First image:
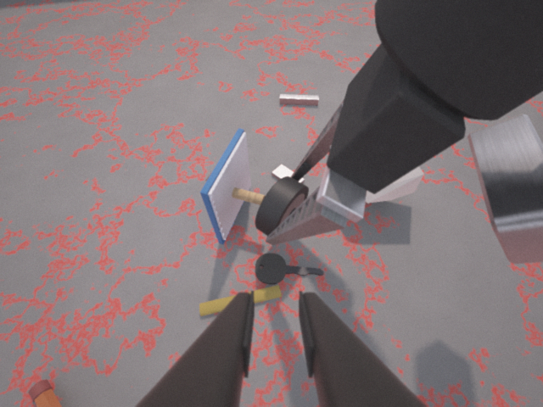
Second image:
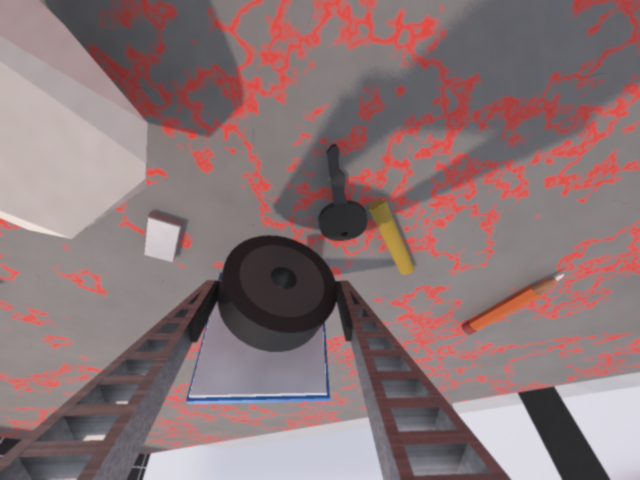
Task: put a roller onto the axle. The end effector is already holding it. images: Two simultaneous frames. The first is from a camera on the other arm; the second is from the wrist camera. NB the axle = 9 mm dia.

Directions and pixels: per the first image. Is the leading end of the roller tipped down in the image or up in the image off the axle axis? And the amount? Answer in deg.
Up, 15°
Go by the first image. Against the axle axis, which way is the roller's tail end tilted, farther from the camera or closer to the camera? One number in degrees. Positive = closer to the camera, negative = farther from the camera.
10
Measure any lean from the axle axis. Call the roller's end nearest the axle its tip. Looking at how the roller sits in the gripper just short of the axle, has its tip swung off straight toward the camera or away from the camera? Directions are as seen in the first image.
Its tip has swung 10° away from the camera.
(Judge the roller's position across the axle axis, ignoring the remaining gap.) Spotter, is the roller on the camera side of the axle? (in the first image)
Yes
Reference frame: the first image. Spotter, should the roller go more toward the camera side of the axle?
No
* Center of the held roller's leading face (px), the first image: (273, 202)
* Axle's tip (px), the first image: (263, 200)
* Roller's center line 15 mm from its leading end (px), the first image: (288, 212)
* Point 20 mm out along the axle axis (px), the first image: (286, 206)
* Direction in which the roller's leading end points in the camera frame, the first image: [-0.81, -0.49, 0.32]
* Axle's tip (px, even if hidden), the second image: (267, 301)
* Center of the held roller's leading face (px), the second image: (273, 300)
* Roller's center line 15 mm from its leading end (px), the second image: (282, 281)
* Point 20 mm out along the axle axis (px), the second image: (264, 277)
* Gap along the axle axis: 10.0 mm
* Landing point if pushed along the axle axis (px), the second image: (274, 311)
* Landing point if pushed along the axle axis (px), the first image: (261, 199)
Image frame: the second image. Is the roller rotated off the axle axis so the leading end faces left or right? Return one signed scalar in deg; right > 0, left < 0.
-18
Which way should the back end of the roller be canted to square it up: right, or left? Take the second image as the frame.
It should be canted left.
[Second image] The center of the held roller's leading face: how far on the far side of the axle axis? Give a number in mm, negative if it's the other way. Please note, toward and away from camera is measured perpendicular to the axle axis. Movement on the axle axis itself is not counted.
-6.1
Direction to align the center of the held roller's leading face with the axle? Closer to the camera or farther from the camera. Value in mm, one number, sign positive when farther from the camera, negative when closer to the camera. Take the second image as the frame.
6.1
